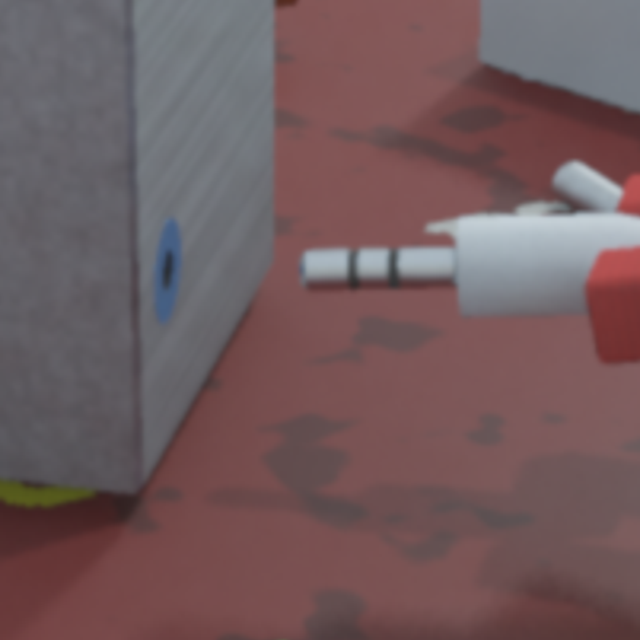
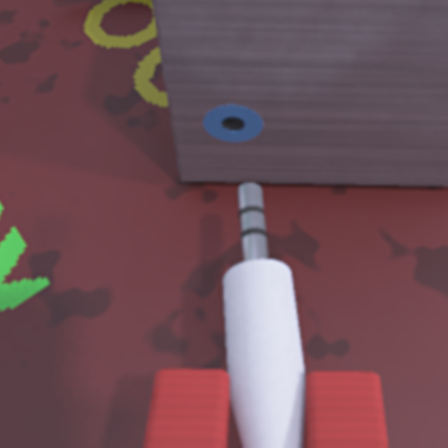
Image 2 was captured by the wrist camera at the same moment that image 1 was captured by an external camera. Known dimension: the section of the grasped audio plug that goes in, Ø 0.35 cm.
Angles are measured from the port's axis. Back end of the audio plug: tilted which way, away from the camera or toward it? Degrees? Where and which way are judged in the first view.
Away from the camera, 4°
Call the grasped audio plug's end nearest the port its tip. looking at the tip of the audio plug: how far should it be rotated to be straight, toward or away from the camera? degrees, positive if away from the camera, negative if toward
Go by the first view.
+4°
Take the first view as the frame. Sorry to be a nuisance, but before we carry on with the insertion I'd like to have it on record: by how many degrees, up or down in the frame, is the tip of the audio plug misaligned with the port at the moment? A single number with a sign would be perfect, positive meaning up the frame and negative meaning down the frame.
-7°
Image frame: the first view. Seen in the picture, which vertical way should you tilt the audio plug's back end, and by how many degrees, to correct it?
Down, 7°
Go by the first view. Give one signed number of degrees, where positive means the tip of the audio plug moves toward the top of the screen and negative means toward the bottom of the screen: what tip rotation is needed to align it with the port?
7
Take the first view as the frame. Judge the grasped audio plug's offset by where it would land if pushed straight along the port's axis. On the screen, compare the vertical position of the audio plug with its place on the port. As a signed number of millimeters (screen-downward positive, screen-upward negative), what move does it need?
+1.2 mm
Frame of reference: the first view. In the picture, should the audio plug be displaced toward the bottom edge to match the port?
Yes
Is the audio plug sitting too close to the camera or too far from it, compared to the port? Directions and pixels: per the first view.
Too far
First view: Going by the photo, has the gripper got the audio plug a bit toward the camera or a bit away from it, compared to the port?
A bit away from the camera, 2.7 mm.
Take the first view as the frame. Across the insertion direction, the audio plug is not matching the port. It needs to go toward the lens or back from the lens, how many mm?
Toward the lens, 2.7 mm.
